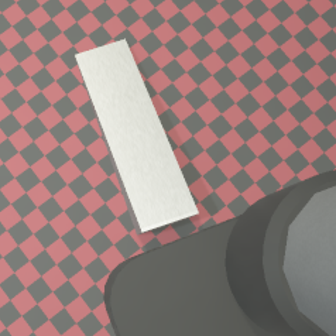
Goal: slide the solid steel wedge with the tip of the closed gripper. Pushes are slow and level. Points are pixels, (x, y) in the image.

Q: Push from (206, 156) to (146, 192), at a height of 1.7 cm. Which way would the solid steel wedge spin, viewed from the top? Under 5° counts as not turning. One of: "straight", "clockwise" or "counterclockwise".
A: clockwise
